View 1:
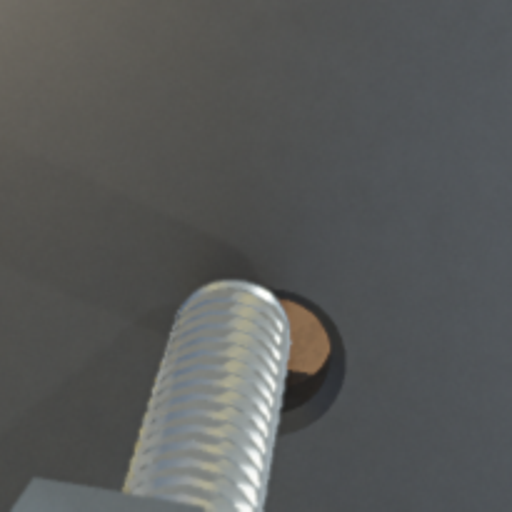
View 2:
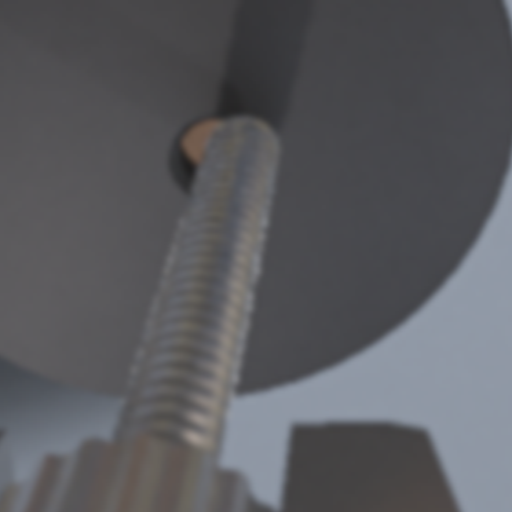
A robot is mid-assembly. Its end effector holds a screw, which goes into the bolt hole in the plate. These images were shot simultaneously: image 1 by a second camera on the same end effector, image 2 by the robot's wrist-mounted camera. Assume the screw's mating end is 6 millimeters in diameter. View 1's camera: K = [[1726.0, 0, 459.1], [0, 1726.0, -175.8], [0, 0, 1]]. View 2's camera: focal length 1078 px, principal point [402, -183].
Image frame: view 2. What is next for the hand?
Swing the screw's tail end 7.1 degrees right, pivoting on its tip. Move the screw 2.1 mm left and 2.3 mm away from the camera. Then guide it straight in.
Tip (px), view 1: [232, 330]
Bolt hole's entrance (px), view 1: [269, 363]
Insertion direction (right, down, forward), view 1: [-0.03, -0.10, 0.99]
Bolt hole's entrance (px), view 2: [216, 159]
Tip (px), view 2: [243, 147]
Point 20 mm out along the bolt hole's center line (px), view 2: [206, 320]
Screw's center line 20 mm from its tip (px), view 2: [200, 314]
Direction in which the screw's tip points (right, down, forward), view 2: [-0.01, -0.22, 0.98]
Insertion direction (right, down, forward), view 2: [-0.13, -0.22, 0.97]
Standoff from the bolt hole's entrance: 2.3 mm
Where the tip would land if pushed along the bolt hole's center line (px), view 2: [243, 133]
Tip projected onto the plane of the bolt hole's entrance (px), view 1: [237, 313]
